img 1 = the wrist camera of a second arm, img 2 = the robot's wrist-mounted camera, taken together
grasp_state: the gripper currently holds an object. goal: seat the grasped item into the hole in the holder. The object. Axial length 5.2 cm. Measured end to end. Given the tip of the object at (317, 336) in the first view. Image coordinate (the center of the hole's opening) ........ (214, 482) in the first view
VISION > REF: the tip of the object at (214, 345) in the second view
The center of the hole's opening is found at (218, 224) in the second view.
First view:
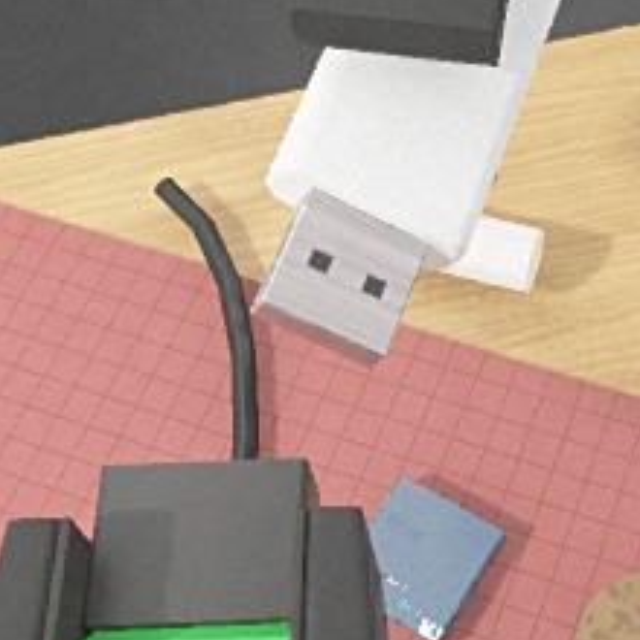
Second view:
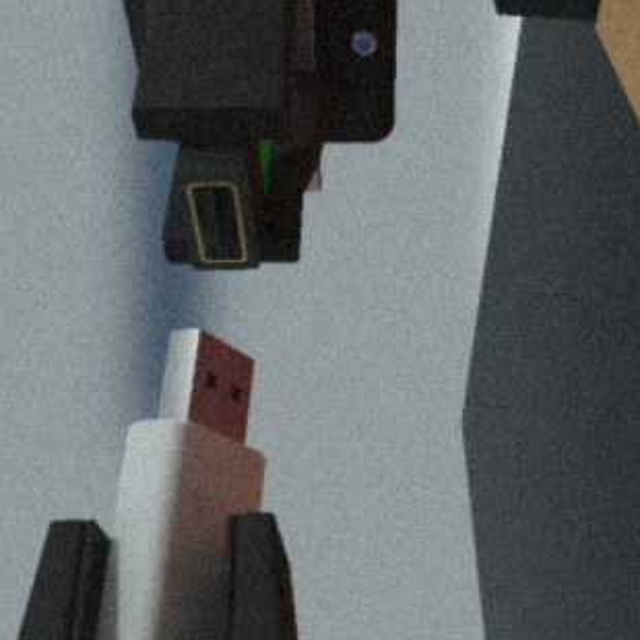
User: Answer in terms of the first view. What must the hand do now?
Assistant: Swing the object's back end 18° left and 9° away from the camera, pivoting on its tip. Turn it 25° clockwise, as seen from its back end. Shift the object 8 mm left and 2 mm away from the camera. Then guide it straight in.

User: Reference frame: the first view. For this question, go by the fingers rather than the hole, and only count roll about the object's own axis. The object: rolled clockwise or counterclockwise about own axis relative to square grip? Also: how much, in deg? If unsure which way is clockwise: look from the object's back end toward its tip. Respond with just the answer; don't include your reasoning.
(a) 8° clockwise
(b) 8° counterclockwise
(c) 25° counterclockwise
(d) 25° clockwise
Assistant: c

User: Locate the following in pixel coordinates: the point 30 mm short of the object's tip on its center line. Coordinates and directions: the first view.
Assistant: (428, 67)

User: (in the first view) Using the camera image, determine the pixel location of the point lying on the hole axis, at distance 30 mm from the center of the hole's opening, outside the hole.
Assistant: (239, 184)

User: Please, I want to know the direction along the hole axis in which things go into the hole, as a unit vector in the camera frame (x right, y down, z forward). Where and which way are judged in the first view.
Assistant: [0.05, 0.86, -0.50]

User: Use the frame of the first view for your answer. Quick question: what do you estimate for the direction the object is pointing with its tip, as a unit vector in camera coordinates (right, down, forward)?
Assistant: [-0.29, 0.86, -0.41]

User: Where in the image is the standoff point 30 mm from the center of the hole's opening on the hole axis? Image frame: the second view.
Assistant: (193, 419)

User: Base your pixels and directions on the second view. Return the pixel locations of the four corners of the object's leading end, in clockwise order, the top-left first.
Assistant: (169, 330), (200, 326), (256, 359), (226, 362)

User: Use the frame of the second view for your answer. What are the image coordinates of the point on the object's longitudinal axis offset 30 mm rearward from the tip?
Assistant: (181, 594)

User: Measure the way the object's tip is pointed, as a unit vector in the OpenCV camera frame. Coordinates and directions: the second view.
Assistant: [0.05, -0.94, 0.34]

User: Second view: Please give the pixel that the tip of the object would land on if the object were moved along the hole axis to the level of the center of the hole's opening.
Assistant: (223, 268)

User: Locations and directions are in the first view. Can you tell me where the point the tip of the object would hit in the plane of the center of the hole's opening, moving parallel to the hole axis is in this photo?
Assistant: (311, 477)
